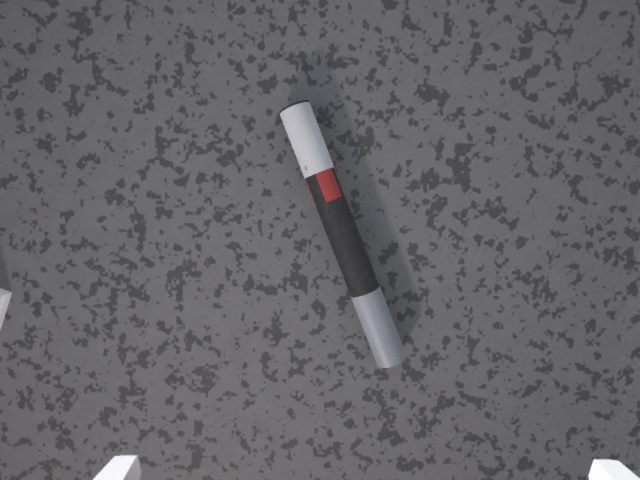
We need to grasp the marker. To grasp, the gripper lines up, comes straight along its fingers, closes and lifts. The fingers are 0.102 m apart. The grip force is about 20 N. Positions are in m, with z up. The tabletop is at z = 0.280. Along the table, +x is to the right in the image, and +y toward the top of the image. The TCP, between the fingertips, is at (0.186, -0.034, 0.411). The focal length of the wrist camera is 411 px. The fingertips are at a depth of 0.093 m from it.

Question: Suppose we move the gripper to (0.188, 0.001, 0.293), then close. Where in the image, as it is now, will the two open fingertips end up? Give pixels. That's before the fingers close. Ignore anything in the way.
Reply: (244, 250) and (446, 251)

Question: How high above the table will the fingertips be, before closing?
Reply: 0.013 m

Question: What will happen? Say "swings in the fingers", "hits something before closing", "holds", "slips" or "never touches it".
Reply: slips
